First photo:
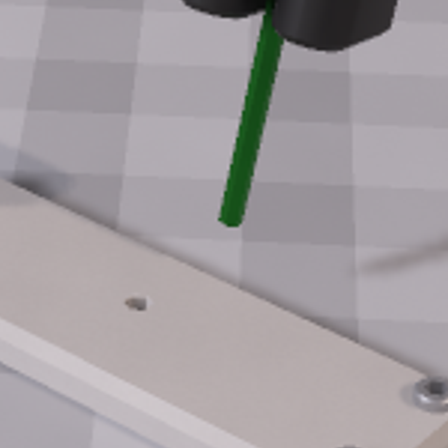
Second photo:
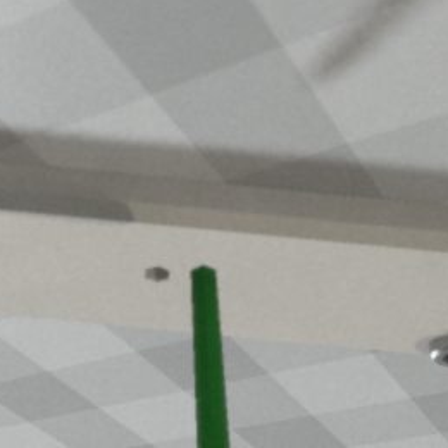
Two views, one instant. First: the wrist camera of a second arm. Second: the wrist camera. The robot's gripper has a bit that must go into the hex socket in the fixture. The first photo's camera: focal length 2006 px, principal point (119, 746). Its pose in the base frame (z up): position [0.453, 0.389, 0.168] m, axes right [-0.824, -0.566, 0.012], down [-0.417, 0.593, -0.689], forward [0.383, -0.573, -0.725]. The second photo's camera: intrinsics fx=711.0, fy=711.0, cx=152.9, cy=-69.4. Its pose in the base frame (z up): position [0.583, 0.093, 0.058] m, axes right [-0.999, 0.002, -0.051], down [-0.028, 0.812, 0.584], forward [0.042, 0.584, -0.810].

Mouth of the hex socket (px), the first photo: (138, 302)
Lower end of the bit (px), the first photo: (229, 223)
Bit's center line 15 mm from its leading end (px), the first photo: (253, 119)
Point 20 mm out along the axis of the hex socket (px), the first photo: (141, 175)
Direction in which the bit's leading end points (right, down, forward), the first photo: [-0.18, 0.81, 0.56]
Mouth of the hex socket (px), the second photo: (157, 274)
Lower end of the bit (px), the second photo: (203, 274)
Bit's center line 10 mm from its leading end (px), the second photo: (207, 352)
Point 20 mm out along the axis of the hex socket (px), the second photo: (149, 444)
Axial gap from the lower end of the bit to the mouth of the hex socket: 7 mm
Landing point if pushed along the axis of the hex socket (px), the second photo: (203, 216)
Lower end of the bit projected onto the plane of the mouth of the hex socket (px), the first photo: (227, 269)
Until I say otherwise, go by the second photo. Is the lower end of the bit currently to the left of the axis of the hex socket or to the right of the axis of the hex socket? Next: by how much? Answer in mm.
Right, 6 mm
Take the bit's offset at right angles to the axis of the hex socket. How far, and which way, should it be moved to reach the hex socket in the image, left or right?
6 mm left
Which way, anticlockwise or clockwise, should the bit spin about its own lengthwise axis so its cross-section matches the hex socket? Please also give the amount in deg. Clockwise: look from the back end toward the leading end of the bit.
Hard to tell from this view: probably between 21° clockwise and 7° anticlockwise. I'd look again from closer, or from another side.
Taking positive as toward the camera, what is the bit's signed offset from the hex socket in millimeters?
+14 mm
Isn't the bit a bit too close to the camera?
Yes
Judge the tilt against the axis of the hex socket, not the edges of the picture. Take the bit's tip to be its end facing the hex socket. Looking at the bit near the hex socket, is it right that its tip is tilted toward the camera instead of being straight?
No
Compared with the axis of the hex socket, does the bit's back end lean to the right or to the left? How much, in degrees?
Right, 2°
